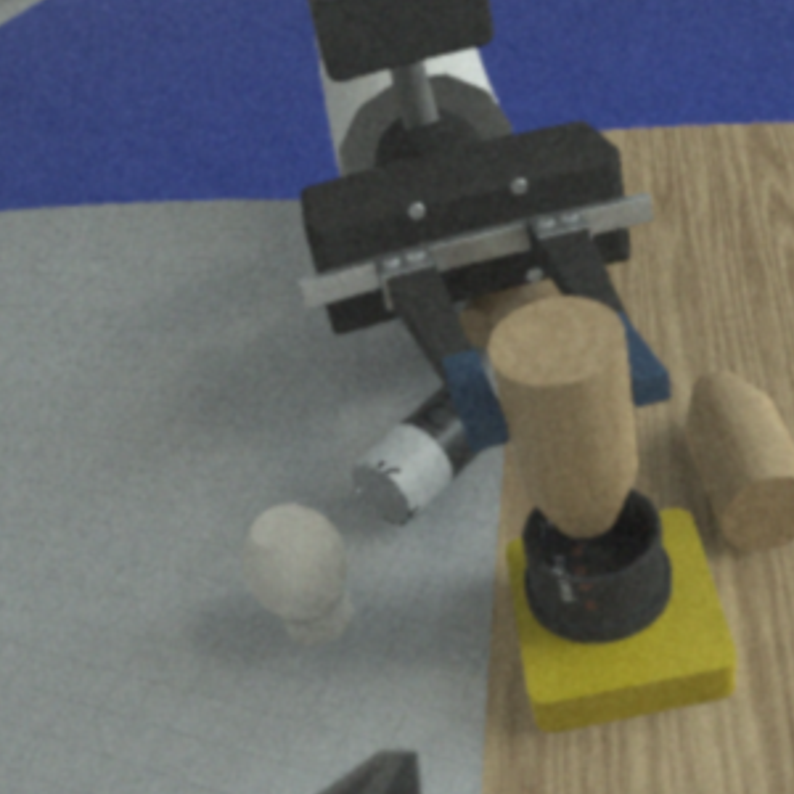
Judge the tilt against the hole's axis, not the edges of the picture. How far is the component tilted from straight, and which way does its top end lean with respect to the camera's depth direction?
5 degrees, top end toward the camera

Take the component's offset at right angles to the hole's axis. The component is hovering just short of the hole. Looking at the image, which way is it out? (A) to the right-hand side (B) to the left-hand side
B

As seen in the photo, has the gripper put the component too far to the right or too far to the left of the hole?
It has put it too far to the left.

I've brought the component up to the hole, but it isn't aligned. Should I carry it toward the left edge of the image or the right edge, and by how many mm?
The right edge, 1 mm

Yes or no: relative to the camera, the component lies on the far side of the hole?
Yes
